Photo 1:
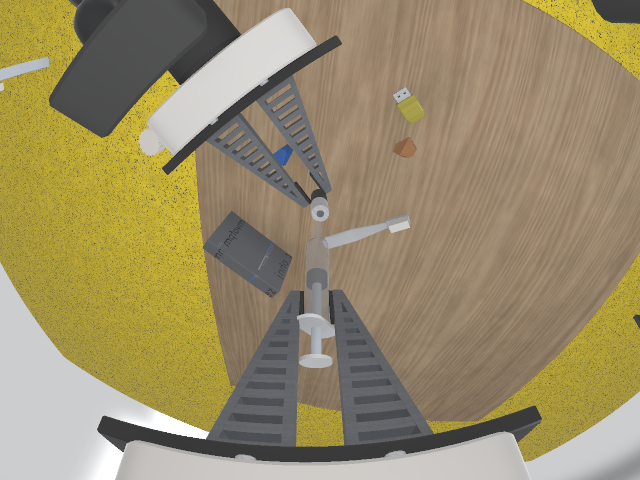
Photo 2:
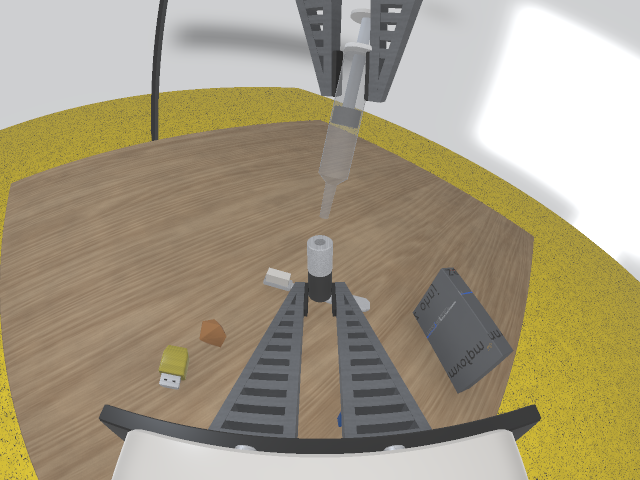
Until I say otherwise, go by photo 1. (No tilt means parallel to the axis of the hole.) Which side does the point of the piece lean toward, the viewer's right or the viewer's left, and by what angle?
The viewer's right, 3°

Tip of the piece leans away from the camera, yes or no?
No

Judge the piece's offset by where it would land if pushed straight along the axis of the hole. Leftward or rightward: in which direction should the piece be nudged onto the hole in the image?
Rightward
